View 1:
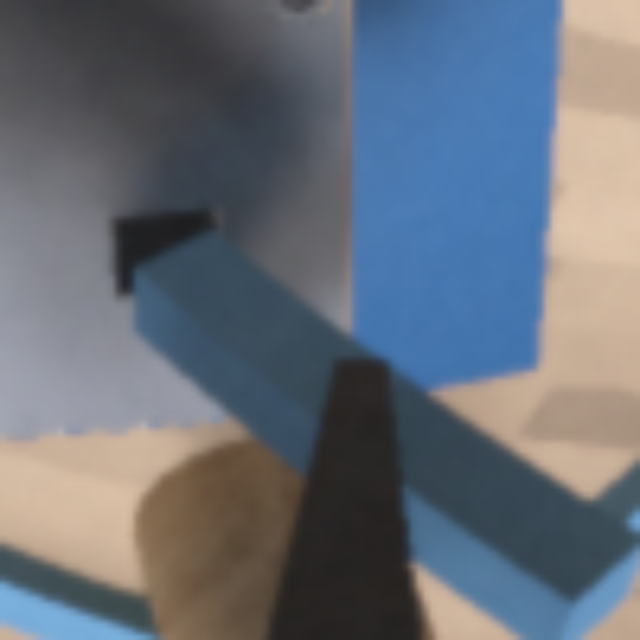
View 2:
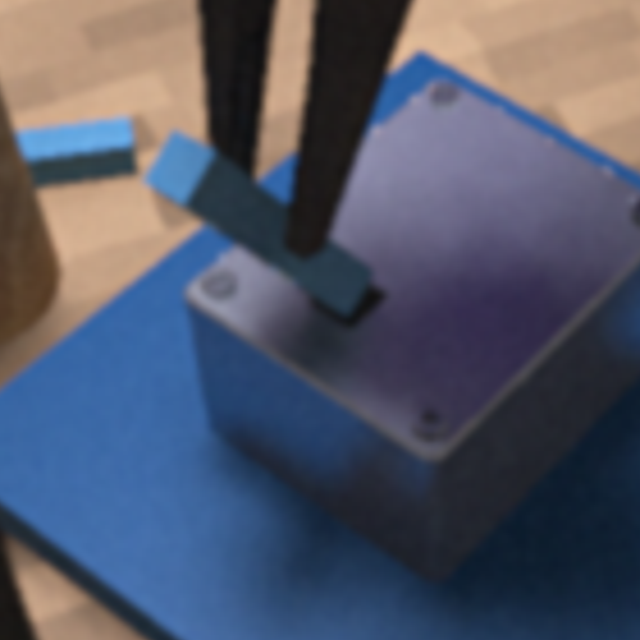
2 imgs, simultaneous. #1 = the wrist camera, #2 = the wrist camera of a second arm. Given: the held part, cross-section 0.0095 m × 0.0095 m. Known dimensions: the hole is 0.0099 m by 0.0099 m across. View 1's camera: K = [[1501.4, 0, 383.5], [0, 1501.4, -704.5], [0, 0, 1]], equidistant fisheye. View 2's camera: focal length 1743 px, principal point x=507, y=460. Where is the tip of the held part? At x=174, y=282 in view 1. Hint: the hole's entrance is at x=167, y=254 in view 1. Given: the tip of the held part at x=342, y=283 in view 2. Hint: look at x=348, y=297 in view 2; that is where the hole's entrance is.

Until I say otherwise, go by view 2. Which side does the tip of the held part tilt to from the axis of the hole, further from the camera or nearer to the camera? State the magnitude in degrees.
17 deg further
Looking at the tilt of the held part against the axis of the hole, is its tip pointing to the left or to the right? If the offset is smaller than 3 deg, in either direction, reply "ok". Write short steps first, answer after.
Tip at x=342, y=283
50 mm back along its center line: x=185, y=171
If it were straight, that would be at x=325, y=67
The difference has a component of 147.1 px to the left
At about 6.52 px/mm, that's 147.1 / 6.52 = 22.6 mm
Its back end leans asin(22.6 / 50) = 27° that way, so its tip points to the right
=> right
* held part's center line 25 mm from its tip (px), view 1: x=359, y=431
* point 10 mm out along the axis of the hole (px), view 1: x=182, y=315
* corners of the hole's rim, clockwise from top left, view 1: x=113, y=220, x=216, y=211, x=219, y=287, x=119, y=296
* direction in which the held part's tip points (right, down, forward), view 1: [-0.71, -0.15, 0.69]
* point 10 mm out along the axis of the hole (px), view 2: x=346, y=259
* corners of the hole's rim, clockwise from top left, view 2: x=309, y=300, x=346, y=268, x=387, y=294, x=351, y=327
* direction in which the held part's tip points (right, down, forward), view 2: [0.40, 0.25, 0.88]
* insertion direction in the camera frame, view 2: [-0.02, 0.59, 0.81]
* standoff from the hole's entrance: 3.2 mm
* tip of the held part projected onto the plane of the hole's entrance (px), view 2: x=343, y=295
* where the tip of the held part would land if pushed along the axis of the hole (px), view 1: x=170, y=263
